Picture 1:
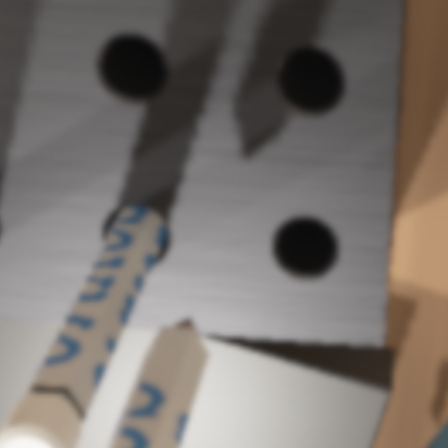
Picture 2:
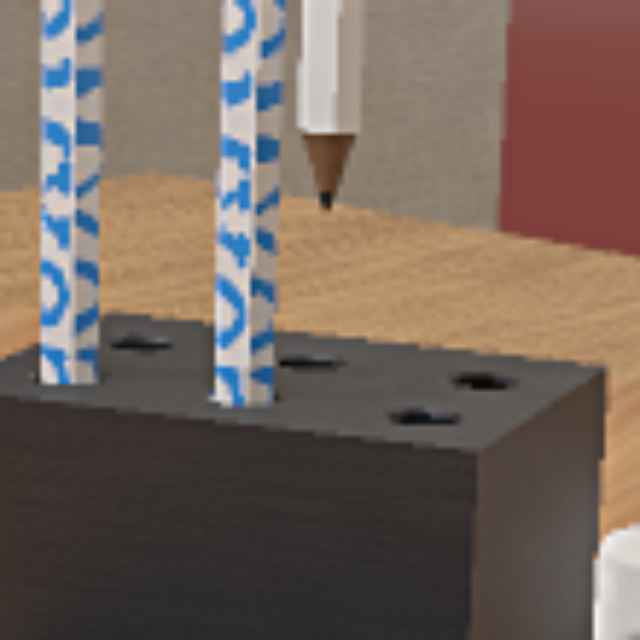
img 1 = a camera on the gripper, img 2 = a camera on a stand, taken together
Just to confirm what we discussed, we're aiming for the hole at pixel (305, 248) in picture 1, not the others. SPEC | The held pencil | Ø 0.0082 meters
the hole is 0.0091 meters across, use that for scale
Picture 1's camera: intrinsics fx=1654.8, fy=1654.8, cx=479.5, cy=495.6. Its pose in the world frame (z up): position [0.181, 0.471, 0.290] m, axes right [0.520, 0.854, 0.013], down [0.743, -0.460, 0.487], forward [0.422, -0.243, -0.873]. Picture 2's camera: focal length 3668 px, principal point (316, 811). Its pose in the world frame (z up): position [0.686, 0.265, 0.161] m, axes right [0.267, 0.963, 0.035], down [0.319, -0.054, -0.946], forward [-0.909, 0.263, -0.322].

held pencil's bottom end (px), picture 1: (189, 320)
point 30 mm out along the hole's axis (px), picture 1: (287, 328)
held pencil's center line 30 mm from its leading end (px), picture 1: (154, 419)
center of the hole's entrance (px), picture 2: (423, 417)
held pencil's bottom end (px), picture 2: (326, 211)
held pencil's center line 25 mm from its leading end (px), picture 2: (333, 12)
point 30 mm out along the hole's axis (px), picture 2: (433, 184)
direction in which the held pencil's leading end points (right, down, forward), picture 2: [-0.04, 0.95, 0.32]
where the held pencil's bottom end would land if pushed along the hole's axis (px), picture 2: (319, 408)
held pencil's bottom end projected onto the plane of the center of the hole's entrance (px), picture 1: (213, 252)

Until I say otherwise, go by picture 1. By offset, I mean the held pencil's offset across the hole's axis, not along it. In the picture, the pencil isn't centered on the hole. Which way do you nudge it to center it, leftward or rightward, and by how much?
Rightward, 12.8 mm

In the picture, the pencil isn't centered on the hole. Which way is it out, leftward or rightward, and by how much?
Leftward, 12.8 mm

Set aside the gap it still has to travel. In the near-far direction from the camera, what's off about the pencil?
It's too far from the camera.

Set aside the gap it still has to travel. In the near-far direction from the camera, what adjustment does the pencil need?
Move it nearer the camera.
